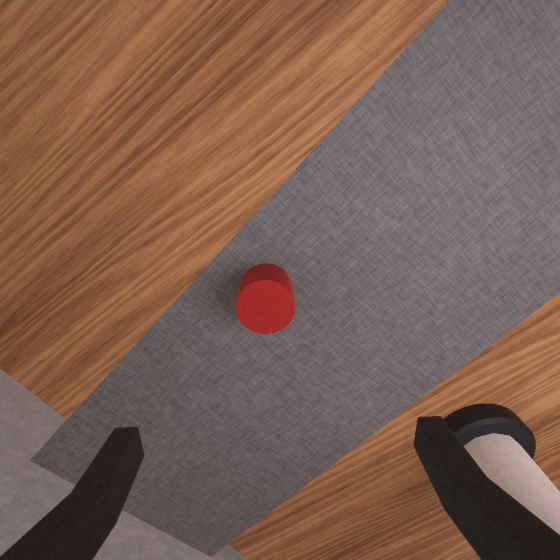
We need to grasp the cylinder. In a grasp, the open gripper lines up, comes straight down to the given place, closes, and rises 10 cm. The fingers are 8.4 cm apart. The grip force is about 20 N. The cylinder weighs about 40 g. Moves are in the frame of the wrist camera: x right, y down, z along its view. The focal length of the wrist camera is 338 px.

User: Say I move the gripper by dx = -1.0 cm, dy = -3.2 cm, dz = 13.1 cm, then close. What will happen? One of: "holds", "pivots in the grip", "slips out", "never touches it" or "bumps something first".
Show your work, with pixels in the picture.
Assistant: Open fingertips: (203, 305) and (325, 302)
Their height above the table: 2.9 cm
Way in: clear.
The fingers overlap it by 0.6 cm from their tips.
Width at the pads: 3.9 cm
Once gripped, the pads press on it head-on.
Weight: about 40 g
Center of mass: (265, 297), 0.0 cm horizontally from the middle of where it's gripped
The pads can hold that.
Answer: holds
